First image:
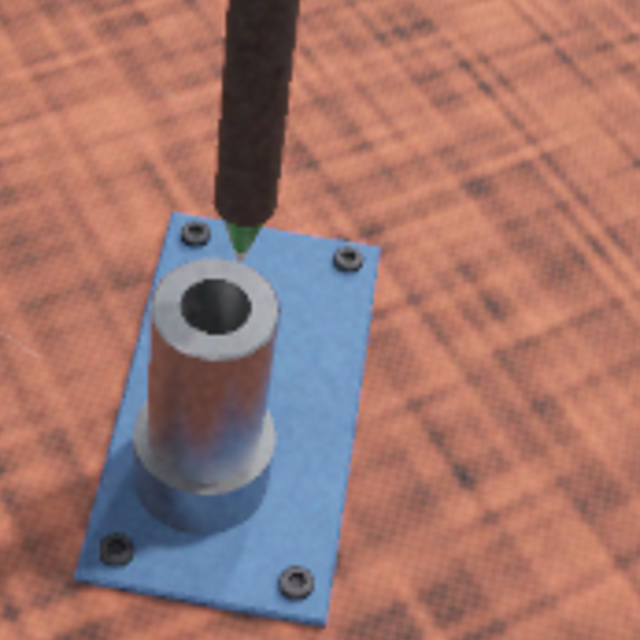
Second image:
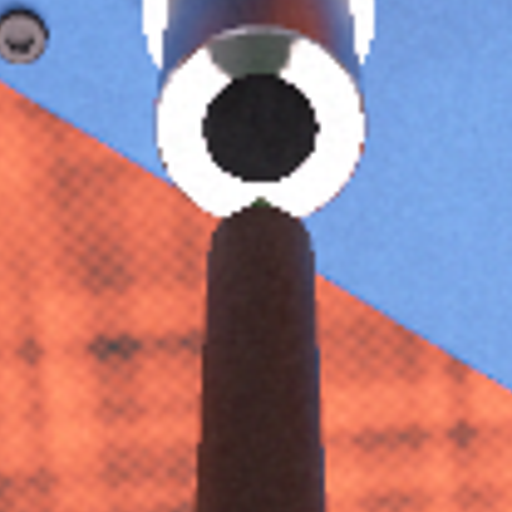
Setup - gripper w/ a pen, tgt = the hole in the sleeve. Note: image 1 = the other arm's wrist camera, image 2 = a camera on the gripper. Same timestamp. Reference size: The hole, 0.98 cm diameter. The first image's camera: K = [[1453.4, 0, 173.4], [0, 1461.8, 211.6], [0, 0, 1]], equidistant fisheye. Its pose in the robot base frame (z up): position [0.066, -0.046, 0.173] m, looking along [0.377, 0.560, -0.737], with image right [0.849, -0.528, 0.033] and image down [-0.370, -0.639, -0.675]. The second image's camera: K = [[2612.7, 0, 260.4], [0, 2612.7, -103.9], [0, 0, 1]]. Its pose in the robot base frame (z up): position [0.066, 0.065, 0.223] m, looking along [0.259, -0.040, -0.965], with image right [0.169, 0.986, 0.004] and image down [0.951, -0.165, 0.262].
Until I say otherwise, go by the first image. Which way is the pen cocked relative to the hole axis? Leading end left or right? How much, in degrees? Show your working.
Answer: Leading end at x=239, y=260
30 mm back along its center line: x=255, y=94
If it were straight, that would be at x=256, y=92
The difference has a component of 1.4 px left
At about 8.54 px/mm, that's 1.4 / 8.54 = 0.2 mm
Its back end leans asin(0.2 / 30) = 0° that way
Answer: 0 deg
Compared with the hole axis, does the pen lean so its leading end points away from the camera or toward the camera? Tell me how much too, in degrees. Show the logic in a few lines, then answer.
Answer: If it were straight, the pen would be seen about 41° from end-on
It's seen about 40° from end-on
Its back end leans 41 - 40 = 1° toward the camera, so its leading end points away from the camera
Answer: away, 1 deg
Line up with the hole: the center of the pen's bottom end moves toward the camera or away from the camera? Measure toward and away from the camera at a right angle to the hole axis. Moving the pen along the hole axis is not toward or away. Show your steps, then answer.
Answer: The first image: leading end at x=239, y=260, hole at x=215, y=306
The second image: leading end at x=260, y=199, hole at x=260, y=128
Let g be the gap along the axis, d the offset away from the first image's camera, and s the offset to the right in the first image
s ≈ 2.6 mm
In the first image it looks 6.3 mm out along the axis: 0.63 g + 0.78 d - 0.01 s = 6.3
In the second image it looks 0.0 mm across the axis (right is positive): 0.88 d - 0.47 s = 0.0
Solving: g = 8.3 mm, d = 1.4 mm
Answer: toward
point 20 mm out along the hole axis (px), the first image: x=224, y=206
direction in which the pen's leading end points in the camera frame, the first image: [-0.03, 0.67, 0.74]
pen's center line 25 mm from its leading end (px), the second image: x=260, y=329
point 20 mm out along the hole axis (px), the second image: x=261, y=221
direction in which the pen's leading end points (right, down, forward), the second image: [0.00, -0.25, 0.97]
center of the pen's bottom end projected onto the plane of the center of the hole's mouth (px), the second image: x=260, y=162
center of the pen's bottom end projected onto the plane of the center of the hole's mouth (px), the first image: x=235, y=300
